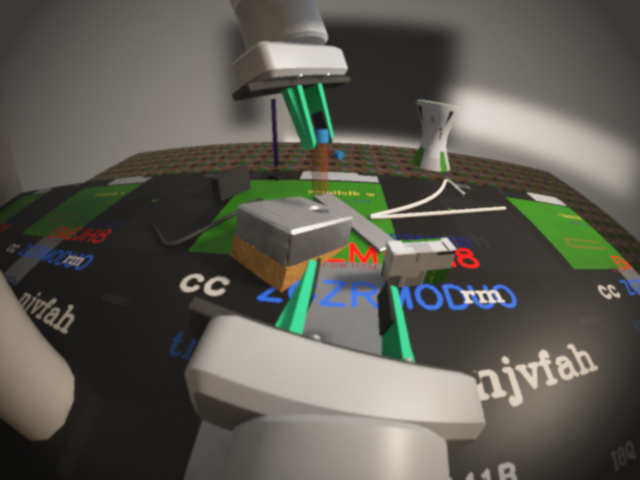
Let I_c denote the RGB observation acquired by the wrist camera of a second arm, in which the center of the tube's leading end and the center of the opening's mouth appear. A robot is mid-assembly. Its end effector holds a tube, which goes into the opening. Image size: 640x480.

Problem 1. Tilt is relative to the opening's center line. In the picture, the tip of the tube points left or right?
right
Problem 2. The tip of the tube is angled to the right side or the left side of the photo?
It is angled to the right side.
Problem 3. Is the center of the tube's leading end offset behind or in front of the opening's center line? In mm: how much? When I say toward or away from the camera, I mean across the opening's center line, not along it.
Hard to tell from this view: probably between 4.0 mm in front and 10.0 mm behind. I'd look again from closer, or from another side.
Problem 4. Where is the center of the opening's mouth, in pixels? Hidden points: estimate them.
[319, 209]
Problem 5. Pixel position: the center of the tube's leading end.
[320, 195]
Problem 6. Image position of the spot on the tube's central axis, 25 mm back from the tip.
[319, 166]
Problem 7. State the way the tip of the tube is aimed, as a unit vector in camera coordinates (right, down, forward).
[0.03, 0.92, 0.38]
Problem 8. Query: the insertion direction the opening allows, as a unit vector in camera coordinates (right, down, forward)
[-0.16, 0.91, 0.38]
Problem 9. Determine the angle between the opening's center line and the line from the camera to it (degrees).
74
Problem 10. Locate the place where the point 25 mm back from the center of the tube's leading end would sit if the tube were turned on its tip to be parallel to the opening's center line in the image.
[325, 166]
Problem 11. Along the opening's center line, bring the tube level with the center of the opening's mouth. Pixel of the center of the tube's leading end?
[318, 208]
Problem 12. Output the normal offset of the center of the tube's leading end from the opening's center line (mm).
4.4
